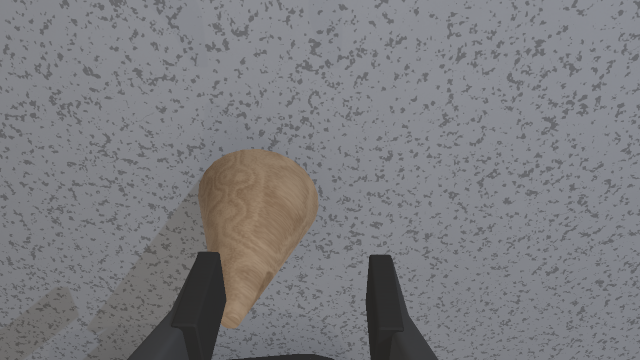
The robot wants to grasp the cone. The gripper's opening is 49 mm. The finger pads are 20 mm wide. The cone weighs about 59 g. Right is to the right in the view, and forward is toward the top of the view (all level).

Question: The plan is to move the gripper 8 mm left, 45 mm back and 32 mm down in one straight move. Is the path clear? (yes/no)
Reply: no
